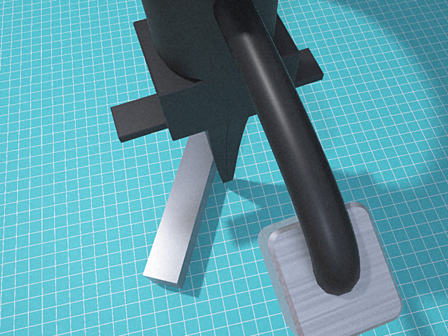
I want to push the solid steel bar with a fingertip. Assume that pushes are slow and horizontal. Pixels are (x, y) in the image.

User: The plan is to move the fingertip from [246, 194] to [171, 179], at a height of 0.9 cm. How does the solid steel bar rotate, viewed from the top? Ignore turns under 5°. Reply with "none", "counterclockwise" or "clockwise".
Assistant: counterclockwise

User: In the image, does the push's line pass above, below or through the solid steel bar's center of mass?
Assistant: Above it
